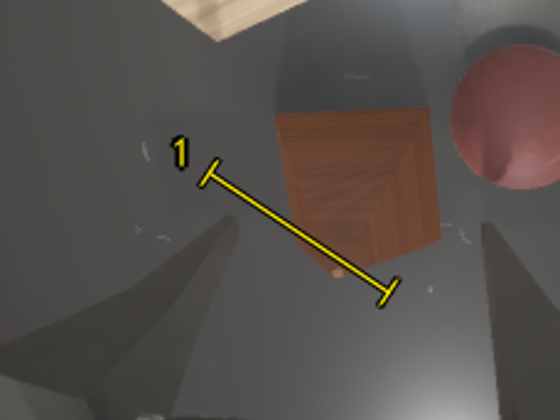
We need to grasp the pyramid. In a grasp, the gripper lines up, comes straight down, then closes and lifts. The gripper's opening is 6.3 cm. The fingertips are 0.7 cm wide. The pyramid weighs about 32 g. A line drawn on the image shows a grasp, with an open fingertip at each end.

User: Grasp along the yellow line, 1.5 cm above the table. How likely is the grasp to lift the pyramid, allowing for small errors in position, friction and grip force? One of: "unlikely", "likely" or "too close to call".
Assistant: unlikely
